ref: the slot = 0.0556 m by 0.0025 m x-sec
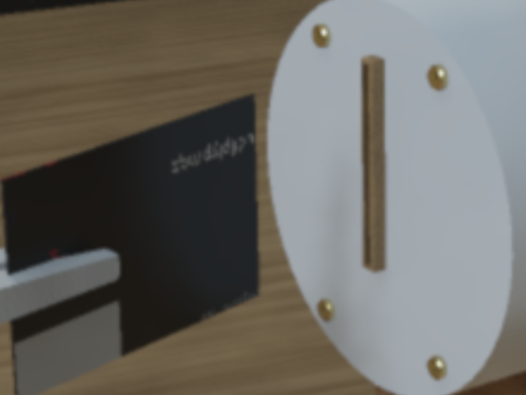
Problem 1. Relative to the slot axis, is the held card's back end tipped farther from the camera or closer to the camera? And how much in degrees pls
closer, 15°
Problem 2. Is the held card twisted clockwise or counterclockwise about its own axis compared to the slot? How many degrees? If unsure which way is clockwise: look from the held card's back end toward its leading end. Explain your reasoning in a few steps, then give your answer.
Across its leading end, its midline runs from [254, 98] to [258, 289]
Matched to the slot, that would run from [254, 98] to [258, 289]
So it's rolled about 0°
So: 0°
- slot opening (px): [366, 166]
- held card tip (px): [256, 195]
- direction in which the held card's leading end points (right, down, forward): [0.62, -0.29, 0.73]
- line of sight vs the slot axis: 56°
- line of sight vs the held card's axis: 44°
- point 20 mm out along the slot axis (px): [303, 181]
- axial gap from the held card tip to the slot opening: 34.8 mm
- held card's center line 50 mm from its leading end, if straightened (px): [83, 237]
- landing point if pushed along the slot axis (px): [367, 169]
